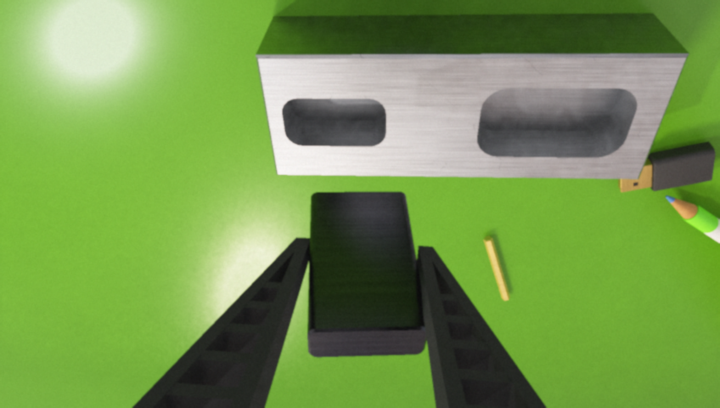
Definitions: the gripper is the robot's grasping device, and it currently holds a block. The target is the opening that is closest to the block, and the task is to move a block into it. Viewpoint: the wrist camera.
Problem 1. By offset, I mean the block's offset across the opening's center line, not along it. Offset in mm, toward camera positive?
-3.8 mm

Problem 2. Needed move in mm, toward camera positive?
3.8 mm

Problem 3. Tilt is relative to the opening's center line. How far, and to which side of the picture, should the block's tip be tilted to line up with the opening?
7° to the right

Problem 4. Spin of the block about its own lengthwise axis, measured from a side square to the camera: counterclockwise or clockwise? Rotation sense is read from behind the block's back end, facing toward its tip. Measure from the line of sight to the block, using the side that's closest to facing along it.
clockwise

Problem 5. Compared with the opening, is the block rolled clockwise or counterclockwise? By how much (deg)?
clockwise, 4 deg
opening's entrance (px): (334, 123)
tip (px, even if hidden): (358, 205)
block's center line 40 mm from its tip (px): (366, 320)
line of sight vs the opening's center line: 33 deg
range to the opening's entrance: 18.1 cm
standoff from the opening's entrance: 35.1 mm
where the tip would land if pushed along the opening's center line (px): (364, 137)
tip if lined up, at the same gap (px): (322, 190)
